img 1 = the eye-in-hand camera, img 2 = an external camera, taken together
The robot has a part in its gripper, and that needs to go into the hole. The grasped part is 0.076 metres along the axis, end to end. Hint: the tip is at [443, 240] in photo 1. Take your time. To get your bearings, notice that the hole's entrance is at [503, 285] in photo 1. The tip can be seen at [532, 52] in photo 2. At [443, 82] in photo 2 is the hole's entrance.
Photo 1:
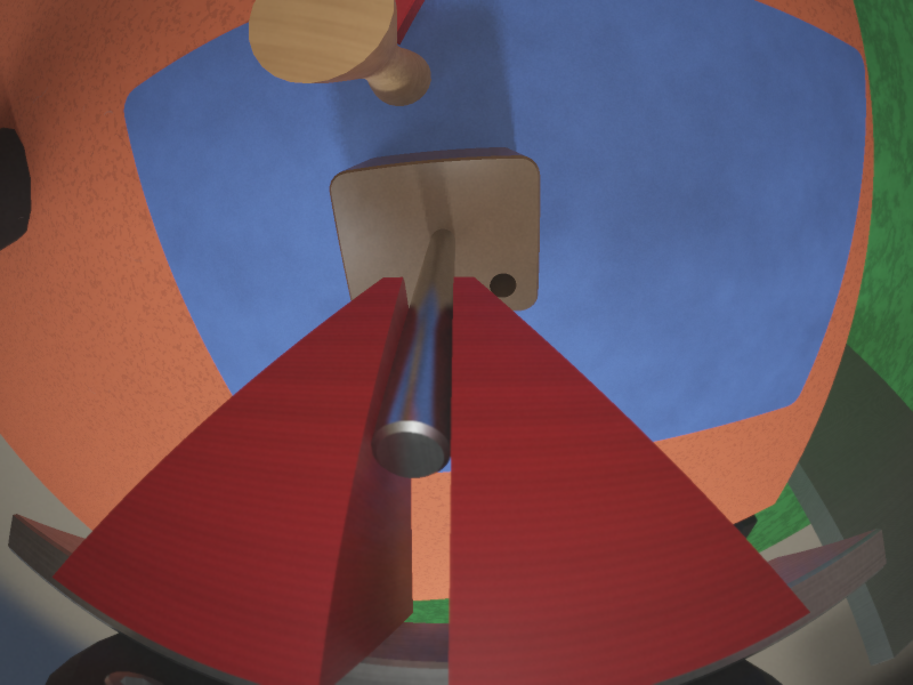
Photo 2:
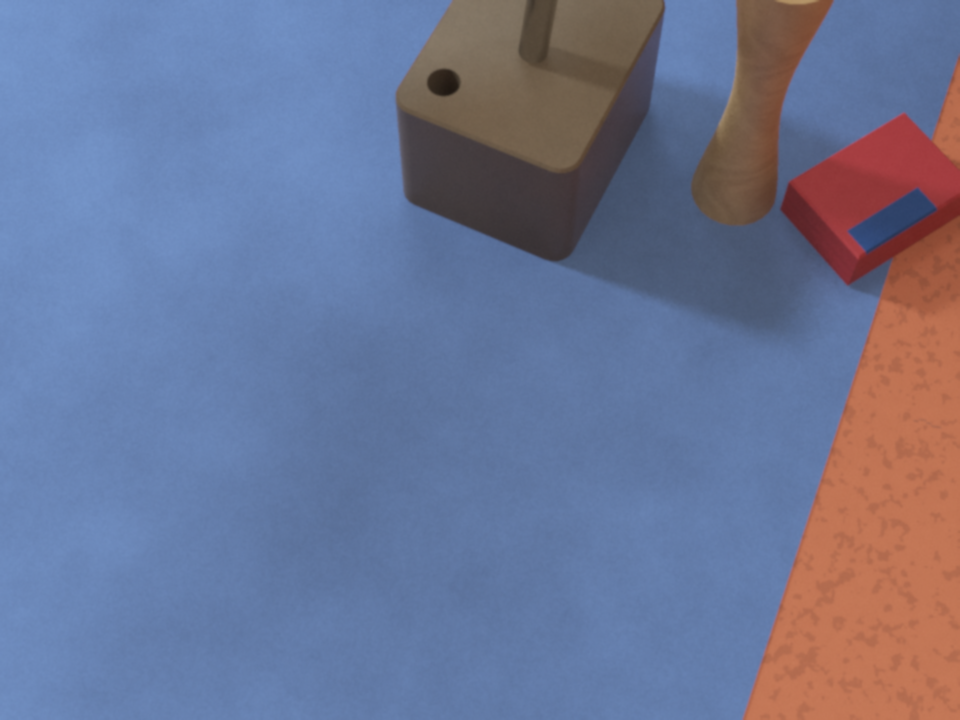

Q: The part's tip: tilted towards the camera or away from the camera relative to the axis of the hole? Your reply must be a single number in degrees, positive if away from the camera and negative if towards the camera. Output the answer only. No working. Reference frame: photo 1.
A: +5

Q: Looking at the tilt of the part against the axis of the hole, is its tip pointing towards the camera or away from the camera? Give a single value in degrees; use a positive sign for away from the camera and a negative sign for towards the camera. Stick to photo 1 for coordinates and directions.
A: +5

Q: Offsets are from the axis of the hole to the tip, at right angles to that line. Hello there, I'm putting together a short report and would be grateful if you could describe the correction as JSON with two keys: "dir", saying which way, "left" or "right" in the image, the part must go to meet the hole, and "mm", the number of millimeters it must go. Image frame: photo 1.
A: {"dir": "right", "mm": 14.8}

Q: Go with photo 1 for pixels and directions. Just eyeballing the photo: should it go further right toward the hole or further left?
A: It should go further right.

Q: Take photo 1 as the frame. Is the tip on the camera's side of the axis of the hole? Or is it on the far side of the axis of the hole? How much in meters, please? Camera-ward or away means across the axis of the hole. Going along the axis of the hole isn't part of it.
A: camera's side, 0.0154 m
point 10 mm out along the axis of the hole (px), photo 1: [507, 301]
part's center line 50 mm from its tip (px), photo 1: [430, 319]
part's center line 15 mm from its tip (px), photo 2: [540, 11]
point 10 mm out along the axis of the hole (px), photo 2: [442, 54]
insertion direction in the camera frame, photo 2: [0.00, 0.45, 0.89]
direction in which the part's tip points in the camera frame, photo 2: [-0.07, 0.41, 0.91]
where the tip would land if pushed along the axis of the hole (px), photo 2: [532, 53]
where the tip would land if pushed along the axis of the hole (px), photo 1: [443, 240]
